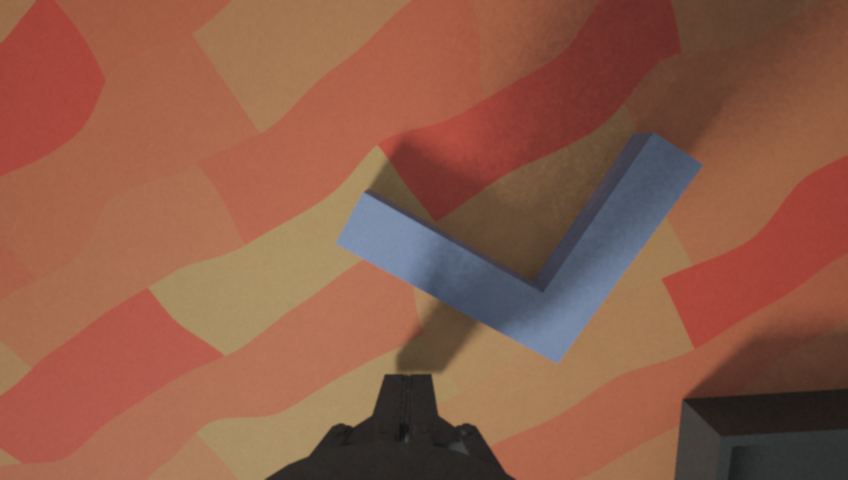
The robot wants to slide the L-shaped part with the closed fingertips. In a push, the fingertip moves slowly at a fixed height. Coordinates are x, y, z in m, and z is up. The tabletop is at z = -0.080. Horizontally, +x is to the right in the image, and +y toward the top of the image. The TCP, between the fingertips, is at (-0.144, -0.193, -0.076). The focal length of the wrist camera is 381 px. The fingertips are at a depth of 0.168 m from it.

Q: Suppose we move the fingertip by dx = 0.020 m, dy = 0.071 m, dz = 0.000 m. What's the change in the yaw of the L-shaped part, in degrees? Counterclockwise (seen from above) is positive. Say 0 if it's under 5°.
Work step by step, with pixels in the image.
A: The push goes from (408, 383) to (457, 224).
In the image, it goes mostly up.
The center of mass is at (522, 257).
The push's line passes left of the center of mass.
Pushing up, left of the center of mass, turns it clockwise.
Answer: -26

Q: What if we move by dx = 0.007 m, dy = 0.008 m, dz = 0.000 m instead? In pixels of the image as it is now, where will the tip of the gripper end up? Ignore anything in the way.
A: (423, 366)
